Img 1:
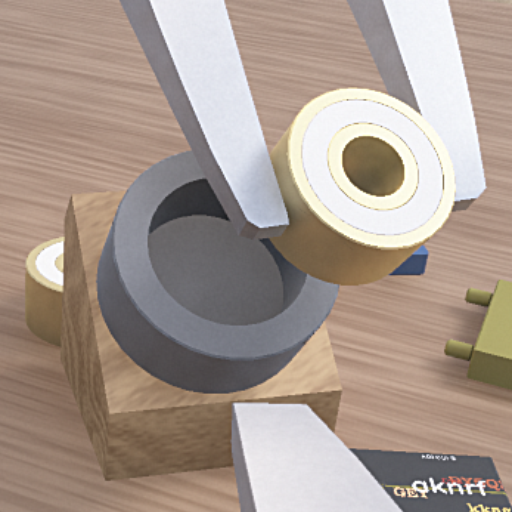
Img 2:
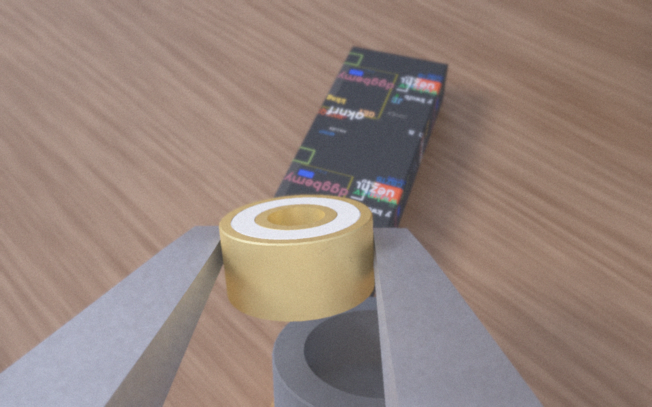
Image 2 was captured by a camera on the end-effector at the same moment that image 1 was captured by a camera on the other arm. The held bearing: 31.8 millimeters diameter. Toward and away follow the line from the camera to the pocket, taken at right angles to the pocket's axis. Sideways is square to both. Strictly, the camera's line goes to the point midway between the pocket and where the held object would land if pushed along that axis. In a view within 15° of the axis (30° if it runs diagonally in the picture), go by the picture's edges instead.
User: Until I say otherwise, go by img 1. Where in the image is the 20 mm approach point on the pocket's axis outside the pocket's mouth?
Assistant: [258, 197]
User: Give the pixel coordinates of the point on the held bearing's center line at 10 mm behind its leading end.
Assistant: [359, 181]
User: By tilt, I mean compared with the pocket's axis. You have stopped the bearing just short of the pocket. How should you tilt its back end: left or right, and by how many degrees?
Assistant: Left, 4.0°
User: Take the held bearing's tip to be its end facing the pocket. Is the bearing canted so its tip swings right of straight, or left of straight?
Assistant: Left
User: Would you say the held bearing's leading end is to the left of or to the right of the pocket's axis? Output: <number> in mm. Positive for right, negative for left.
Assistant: 12.7
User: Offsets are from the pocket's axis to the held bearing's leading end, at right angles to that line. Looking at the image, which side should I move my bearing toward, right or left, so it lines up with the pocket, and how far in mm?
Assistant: Left, 12.7 mm
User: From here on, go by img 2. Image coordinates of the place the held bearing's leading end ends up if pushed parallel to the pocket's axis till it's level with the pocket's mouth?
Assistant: [302, 343]
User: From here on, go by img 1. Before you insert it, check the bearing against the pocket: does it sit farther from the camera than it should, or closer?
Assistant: Farther
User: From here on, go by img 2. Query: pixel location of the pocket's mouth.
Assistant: [376, 348]
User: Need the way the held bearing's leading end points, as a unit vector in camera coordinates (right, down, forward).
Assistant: [0.06, 0.96, 0.29]
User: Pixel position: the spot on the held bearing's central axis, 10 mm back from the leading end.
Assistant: [297, 241]
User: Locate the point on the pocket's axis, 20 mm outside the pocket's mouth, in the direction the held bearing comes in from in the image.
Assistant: [379, 267]
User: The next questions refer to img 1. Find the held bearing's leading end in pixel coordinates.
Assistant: [335, 207]
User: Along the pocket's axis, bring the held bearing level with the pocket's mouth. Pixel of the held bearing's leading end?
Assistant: [308, 244]
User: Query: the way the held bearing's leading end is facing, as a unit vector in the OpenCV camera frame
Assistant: [-0.23, 0.35, 0.91]
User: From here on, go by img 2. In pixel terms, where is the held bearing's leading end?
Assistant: [301, 284]
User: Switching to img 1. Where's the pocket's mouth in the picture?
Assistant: [228, 249]
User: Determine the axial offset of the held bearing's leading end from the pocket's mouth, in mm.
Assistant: 15.0
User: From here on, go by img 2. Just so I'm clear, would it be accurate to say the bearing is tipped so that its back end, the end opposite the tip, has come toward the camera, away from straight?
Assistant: No
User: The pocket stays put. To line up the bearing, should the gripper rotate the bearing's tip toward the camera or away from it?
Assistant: Rotate the tip 2.6° away from the camera.
